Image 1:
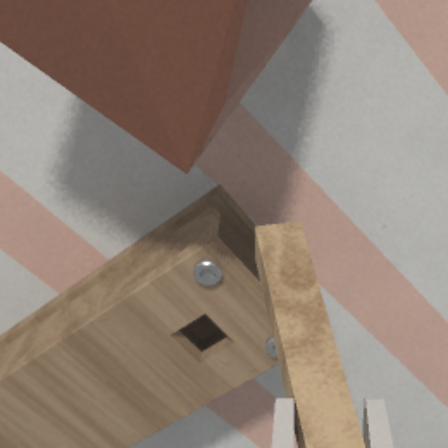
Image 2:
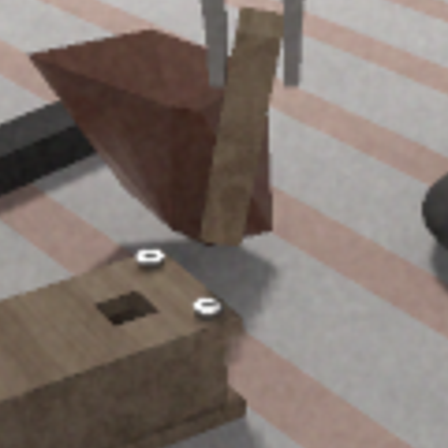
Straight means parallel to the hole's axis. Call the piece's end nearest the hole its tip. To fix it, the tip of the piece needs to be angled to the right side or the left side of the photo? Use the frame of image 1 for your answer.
It needs to be angled to the right side.
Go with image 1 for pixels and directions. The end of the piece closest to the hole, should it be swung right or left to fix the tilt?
It should be swung right.
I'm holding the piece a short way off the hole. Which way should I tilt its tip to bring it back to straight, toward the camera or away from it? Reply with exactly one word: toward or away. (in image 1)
away
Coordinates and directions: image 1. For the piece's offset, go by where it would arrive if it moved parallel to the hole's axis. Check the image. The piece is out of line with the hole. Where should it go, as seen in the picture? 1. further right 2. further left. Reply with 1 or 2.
2
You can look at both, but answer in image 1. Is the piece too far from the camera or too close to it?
Too close to the camera, by 32.1 mm.
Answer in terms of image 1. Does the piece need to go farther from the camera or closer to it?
Farther from the camera, by 32.1 mm.
